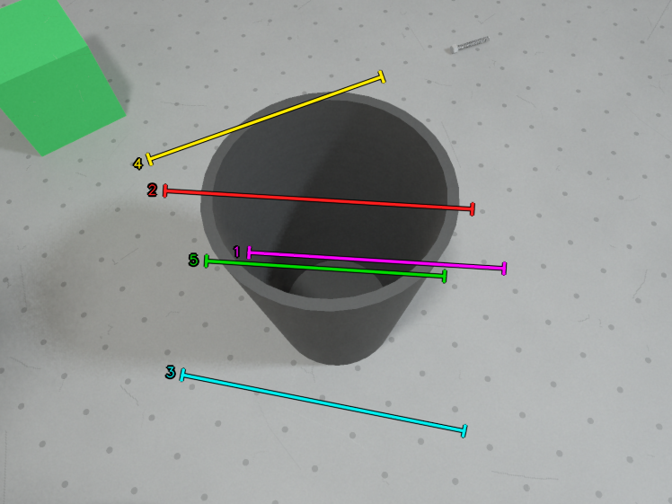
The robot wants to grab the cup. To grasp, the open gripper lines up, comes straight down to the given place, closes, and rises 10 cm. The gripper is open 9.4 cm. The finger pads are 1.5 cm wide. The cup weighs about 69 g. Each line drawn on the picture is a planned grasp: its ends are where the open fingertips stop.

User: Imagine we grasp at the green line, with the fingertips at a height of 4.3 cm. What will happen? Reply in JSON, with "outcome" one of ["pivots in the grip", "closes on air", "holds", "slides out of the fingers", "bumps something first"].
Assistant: {"outcome": "holds"}
